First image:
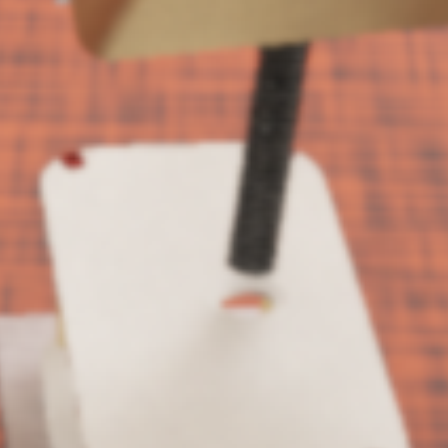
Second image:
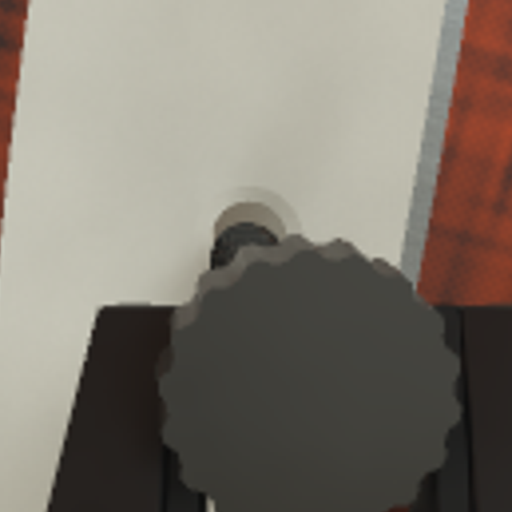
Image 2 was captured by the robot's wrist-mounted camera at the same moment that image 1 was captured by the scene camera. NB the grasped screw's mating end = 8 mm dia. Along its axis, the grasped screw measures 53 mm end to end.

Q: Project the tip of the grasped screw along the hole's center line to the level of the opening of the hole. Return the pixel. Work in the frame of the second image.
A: (249, 246)

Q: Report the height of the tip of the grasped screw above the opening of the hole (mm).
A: 5 mm

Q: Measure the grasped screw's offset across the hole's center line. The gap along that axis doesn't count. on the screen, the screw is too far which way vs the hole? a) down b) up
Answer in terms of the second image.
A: a

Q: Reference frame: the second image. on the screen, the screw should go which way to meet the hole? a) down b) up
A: b

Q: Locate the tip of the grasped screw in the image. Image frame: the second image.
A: (246, 257)

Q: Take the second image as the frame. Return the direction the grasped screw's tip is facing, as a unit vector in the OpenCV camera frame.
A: [-0.14, -0.12, 0.98]

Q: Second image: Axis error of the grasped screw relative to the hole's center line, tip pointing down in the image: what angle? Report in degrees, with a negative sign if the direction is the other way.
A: 4

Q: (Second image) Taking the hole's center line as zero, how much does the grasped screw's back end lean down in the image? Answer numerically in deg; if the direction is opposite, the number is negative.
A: -4

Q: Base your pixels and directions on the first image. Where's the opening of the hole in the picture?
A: (247, 296)

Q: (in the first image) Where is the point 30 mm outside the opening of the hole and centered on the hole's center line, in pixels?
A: (253, 116)

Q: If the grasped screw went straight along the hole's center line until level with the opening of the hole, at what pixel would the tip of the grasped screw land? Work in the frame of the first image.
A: (248, 298)

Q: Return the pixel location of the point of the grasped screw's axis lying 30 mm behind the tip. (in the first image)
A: (279, 79)

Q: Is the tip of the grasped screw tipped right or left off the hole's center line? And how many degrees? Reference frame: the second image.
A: Left, 8°

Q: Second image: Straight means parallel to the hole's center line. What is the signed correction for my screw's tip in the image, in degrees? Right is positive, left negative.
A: 8°

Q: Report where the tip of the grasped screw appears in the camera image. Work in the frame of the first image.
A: (249, 267)

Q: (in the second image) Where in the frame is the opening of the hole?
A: (248, 240)

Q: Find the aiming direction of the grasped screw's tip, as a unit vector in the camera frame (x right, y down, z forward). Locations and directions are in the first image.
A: [-0.13, 0.94, 0.31]
